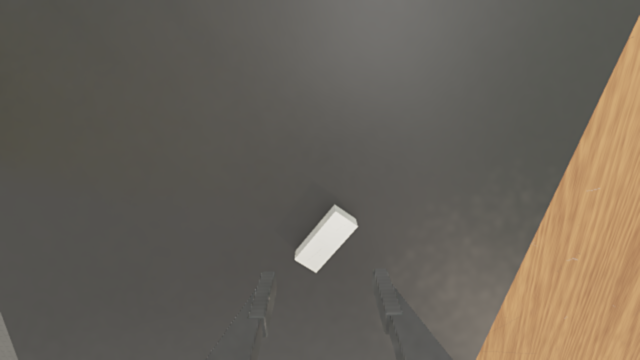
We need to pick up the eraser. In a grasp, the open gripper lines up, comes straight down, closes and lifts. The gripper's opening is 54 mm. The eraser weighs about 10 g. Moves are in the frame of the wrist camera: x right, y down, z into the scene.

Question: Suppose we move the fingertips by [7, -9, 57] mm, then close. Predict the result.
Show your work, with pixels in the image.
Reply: Open fingertips: [297, 241] and [366, 239]
Their height above the table: 7 mm
Way in: clear.
The fingers overlap it by 4 mm from their tips.
Width at the pads: 32 mm
Once gripped, the pads press on it head-on.
Weight: about 10 g
Center of mass: [325, 239], 0 mm horizontally from the middle of where it's gripped
The pads can hold that.
Answer: It's held firmly, and lifts cleanly.

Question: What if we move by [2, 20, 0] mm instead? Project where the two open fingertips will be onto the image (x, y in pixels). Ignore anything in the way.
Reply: [280, 315] and [375, 313]

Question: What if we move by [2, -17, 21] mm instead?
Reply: [284, 241] and [368, 239]

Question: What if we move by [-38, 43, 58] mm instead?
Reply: [240, 307] and [309, 305]

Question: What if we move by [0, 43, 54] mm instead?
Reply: [288, 309] and [358, 307]

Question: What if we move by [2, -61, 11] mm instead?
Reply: [283, 172] and [372, 169]

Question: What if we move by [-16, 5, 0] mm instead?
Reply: [247, 289] and [342, 286]

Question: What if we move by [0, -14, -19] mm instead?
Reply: [269, 266] and [379, 264]
